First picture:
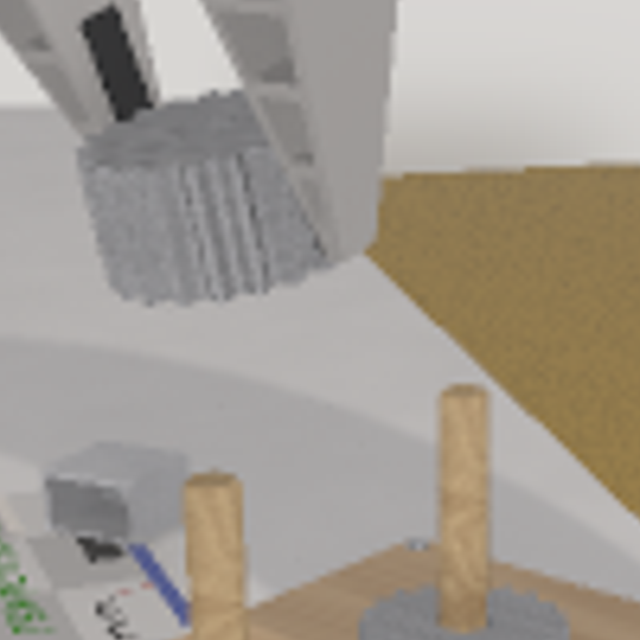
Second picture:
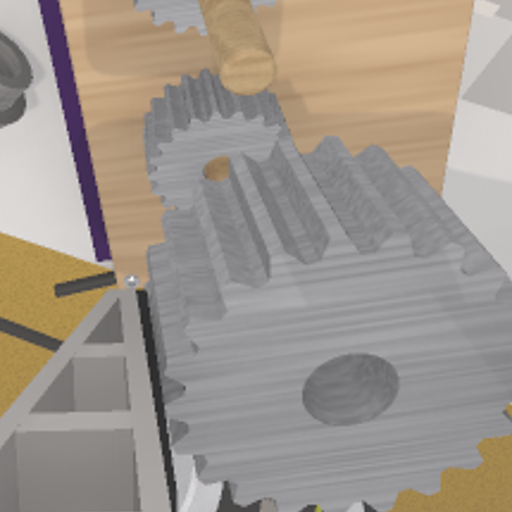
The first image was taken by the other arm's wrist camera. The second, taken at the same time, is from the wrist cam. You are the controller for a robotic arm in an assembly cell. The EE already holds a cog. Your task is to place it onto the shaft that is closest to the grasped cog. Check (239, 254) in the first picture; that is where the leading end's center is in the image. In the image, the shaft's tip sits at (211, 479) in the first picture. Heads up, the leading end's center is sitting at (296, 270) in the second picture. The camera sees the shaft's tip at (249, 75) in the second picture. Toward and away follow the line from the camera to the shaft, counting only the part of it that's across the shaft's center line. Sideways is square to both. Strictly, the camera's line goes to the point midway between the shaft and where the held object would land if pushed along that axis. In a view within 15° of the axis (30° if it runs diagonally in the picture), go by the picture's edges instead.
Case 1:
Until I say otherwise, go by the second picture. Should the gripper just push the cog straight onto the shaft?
No. Swing the cog's tail end 4.9 degrees left and 10.6 degrees away from the camera, pivoting on its leading end. Move the cog 2.6 mm right and 7.5 mm toward the camera. Then push it straight on.
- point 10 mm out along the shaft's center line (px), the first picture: (207, 419)
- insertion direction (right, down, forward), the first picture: [0.01, 0.90, 0.44]
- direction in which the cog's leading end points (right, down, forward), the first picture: [0.17, 0.83, 0.54]
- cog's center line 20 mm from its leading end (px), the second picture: (349, 389)
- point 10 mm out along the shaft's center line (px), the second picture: (262, 111)
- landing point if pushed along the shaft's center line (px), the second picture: (246, 112)
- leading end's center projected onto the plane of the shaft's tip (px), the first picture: (249, 468)
